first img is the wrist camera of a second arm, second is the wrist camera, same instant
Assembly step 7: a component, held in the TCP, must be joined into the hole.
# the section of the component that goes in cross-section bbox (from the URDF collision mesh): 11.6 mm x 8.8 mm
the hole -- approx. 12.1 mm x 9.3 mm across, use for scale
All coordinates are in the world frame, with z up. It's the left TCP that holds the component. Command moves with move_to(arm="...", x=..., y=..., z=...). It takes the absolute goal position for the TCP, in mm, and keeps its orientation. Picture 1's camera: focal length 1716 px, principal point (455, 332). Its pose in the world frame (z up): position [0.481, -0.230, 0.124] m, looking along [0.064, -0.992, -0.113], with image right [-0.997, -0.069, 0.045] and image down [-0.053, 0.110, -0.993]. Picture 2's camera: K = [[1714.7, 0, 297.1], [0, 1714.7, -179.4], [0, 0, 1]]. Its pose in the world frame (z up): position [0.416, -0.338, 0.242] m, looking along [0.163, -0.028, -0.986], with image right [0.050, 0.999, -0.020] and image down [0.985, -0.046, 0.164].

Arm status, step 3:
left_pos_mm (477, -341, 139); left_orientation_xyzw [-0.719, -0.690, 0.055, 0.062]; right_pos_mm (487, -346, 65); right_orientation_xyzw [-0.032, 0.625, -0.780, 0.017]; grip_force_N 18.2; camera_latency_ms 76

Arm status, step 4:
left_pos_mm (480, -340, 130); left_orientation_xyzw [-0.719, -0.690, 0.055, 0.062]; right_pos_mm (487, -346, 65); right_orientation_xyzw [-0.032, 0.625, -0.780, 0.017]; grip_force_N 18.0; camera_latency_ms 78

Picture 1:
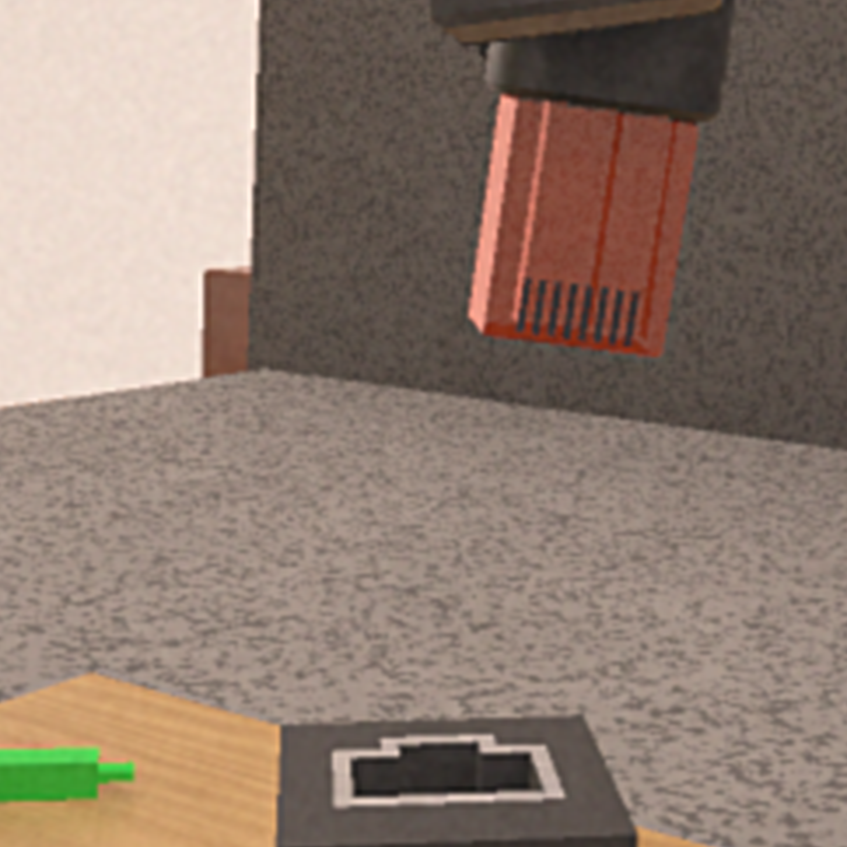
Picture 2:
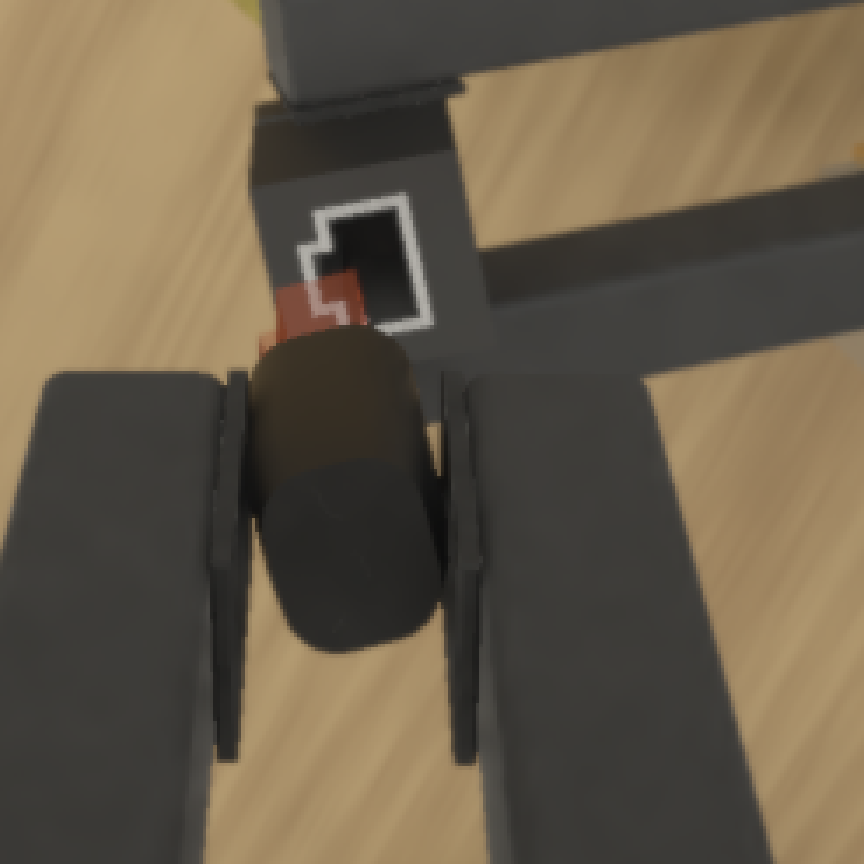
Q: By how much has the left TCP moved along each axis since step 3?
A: (3, 1, -9)
